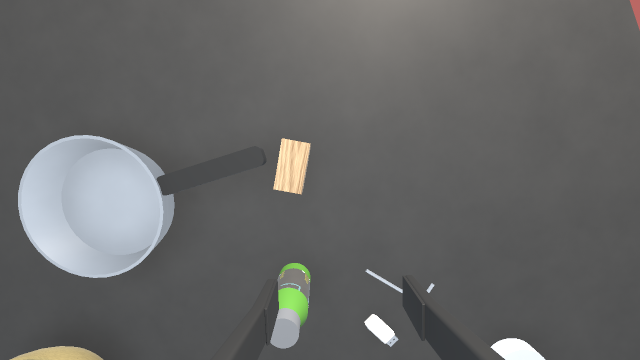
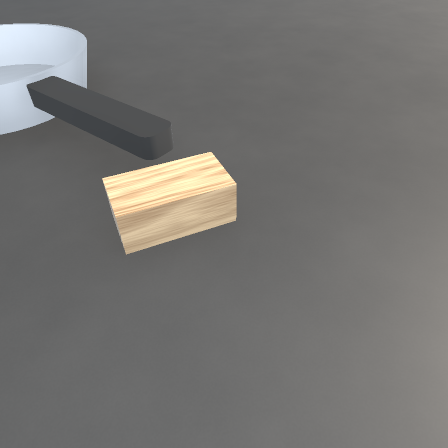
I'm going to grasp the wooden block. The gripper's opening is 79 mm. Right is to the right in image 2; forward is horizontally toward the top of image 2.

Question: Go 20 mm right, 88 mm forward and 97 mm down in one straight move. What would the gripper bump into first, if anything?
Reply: Nothing
